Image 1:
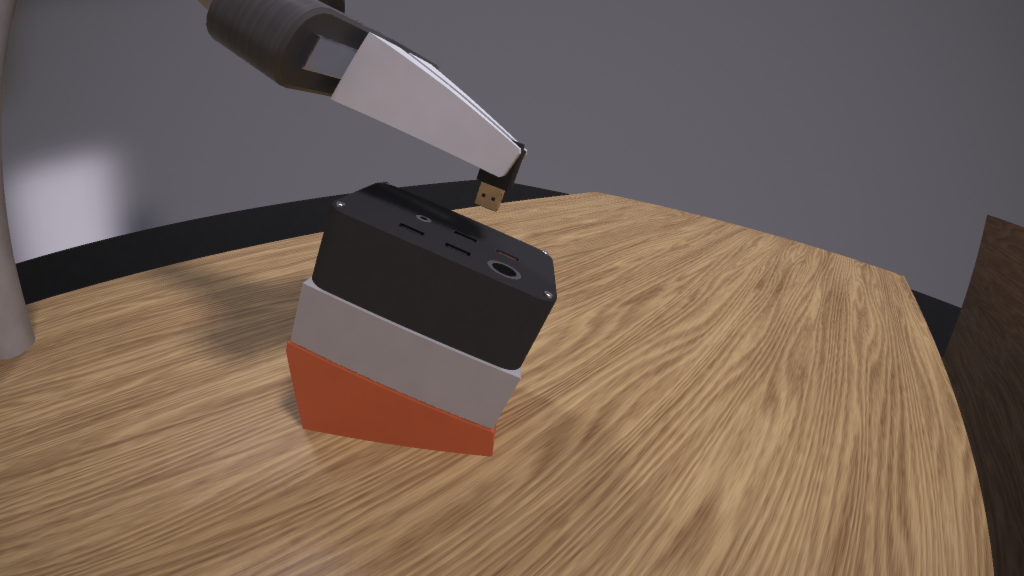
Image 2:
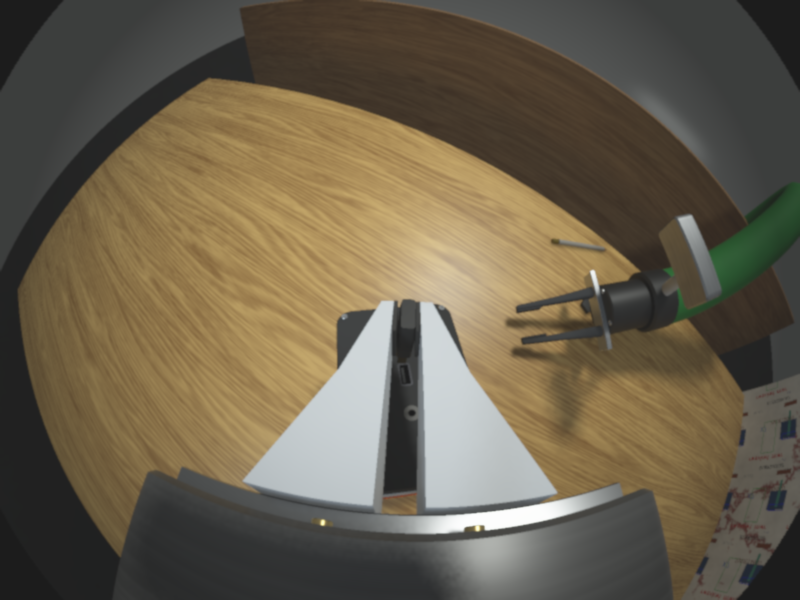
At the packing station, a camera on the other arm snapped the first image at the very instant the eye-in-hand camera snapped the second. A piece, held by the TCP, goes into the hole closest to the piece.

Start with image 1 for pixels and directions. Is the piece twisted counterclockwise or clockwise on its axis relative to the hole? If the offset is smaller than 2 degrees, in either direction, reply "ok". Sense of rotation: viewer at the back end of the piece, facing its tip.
Clockwise

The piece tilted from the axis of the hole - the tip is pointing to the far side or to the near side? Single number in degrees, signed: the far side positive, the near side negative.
1

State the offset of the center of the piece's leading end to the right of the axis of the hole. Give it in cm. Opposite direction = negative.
0.36

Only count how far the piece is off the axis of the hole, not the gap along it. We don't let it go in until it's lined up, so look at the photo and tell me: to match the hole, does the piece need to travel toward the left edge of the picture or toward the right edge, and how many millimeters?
Toward the left edge, 3.6 mm

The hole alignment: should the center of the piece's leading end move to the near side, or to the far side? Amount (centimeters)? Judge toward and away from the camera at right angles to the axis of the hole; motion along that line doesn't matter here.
Near side, 0.18 cm

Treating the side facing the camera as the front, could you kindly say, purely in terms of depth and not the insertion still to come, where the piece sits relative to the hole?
Behind it

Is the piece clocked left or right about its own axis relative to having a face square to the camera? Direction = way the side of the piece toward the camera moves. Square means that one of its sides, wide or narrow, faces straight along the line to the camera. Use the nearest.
Left
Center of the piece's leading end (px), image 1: [486, 207]
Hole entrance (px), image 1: [465, 236]
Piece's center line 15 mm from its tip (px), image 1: [495, 179]
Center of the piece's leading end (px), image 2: [402, 353]
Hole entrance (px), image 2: [405, 374]
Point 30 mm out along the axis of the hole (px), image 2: [408, 345]
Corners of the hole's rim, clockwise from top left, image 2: [399, 365], [407, 364], [411, 383], [402, 384]
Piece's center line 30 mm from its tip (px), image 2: [407, 321]
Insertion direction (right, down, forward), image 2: [-0.04, 0.67, 0.74]
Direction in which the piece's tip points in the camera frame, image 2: [-0.07, 0.61, 0.79]
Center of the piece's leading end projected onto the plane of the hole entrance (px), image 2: [400, 369]
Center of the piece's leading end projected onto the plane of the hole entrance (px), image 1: [472, 238]
